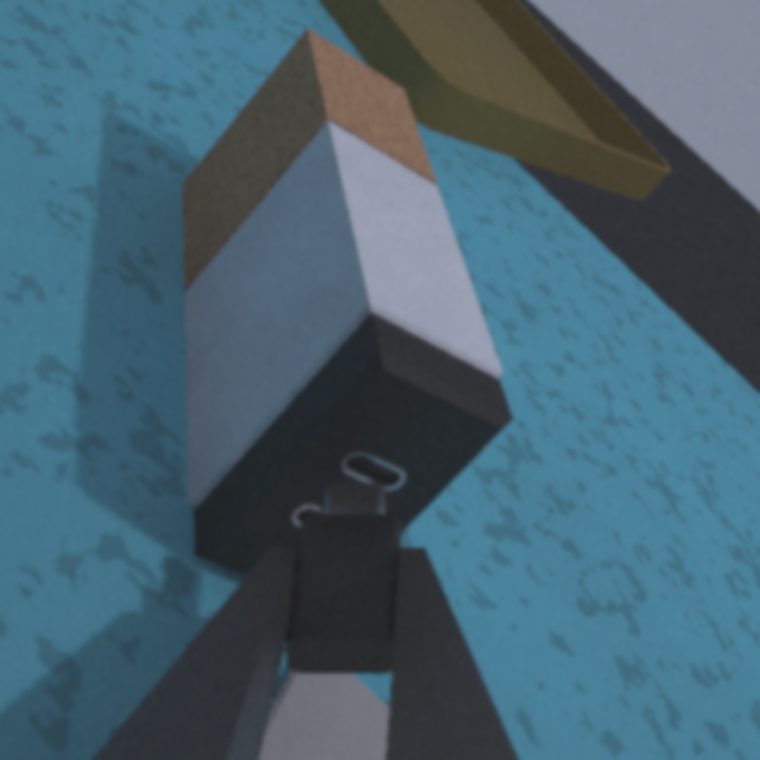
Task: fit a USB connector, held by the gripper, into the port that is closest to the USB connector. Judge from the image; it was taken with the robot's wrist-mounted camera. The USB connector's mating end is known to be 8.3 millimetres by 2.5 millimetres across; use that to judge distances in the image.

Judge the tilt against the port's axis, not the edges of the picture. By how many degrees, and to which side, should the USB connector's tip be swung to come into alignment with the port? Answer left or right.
11 degrees, left
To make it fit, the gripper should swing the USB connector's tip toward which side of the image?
Left
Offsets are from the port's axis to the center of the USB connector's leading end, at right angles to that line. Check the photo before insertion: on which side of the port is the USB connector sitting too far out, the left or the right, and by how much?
The left, 2.9 mm
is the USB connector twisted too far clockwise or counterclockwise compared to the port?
counterclockwise
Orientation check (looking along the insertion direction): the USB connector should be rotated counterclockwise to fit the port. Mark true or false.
False
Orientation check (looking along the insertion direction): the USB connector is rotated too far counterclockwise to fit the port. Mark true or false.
True
